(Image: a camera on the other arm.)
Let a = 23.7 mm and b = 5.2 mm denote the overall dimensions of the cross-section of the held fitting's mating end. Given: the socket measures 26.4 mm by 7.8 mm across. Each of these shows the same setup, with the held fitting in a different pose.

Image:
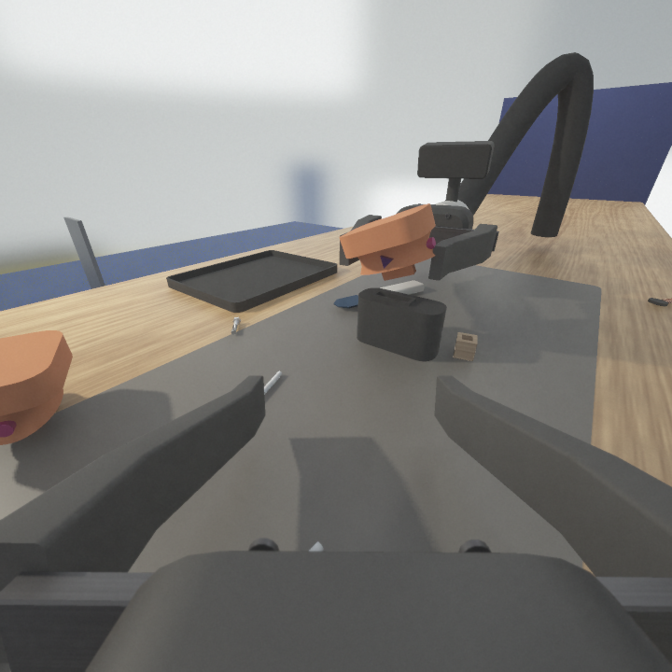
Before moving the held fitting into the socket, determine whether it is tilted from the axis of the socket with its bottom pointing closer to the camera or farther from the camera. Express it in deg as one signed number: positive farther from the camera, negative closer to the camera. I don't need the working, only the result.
-3
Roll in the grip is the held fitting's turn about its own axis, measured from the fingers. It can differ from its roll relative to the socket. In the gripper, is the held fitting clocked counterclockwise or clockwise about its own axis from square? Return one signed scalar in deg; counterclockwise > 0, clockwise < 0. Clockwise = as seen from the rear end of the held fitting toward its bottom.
1
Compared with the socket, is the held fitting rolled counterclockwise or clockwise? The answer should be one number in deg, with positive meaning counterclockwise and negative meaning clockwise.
6
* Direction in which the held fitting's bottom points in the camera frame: [0.34, 0.88, 0.34]

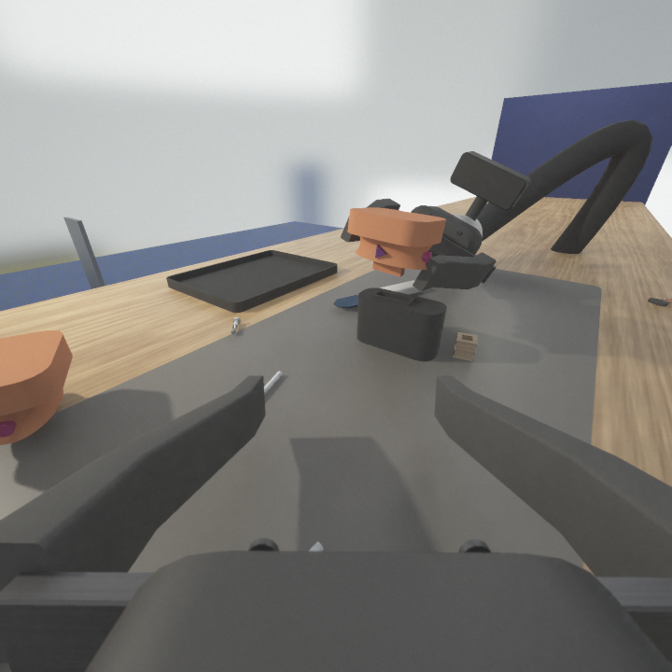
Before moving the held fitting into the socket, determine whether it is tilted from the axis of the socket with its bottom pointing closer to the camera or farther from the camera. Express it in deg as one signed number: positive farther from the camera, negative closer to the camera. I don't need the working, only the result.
-2
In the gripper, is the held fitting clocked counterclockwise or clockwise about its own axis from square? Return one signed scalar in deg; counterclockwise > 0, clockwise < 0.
-4
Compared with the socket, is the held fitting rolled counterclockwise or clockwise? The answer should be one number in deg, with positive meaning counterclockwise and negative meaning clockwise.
-4
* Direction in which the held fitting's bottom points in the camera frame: [-0.09, 0.88, 0.46]
